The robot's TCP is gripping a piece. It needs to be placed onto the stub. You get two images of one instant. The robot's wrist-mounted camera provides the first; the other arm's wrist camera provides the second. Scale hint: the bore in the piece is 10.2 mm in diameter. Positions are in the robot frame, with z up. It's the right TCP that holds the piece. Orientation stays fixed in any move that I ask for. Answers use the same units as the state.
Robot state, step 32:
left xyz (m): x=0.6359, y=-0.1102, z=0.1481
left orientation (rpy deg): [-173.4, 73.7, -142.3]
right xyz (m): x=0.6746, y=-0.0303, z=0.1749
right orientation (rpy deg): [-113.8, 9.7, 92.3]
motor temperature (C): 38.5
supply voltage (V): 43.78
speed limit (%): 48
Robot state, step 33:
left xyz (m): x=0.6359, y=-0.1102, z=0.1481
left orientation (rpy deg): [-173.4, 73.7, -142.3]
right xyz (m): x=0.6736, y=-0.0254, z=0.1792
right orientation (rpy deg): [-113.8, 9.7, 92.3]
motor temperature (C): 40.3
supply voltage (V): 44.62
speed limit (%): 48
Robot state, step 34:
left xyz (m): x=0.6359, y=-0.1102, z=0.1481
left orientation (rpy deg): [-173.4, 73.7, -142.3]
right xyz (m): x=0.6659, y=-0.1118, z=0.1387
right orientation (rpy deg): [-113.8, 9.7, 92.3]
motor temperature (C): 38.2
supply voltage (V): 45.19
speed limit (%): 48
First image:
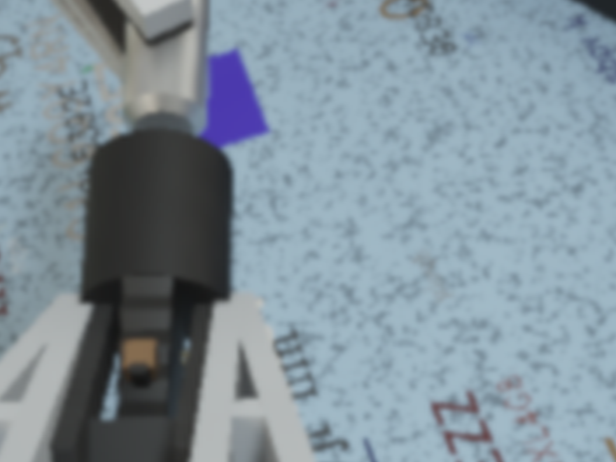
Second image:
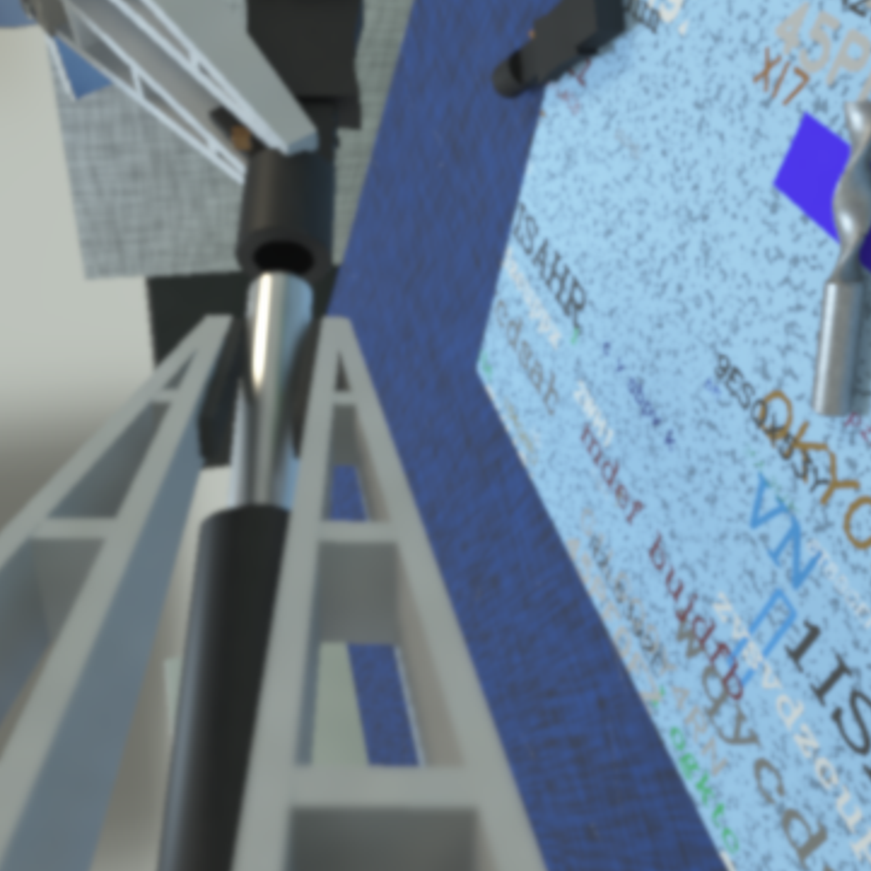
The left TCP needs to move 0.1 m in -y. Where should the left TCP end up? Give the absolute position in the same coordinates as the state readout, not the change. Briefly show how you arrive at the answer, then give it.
Now at x=0.6359, y=-0.1102, z=0.1481
Move by x=0.0000, y=-0.1000, z=0.0000
x: 0.6359 + 0.0000 = 0.6359
y: -0.1102 - 0.1000 = -0.2102
z: 0.1481 + 0.0000 = 0.1481
So: x=0.6359, y=-0.2102, z=0.1481
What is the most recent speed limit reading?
48%
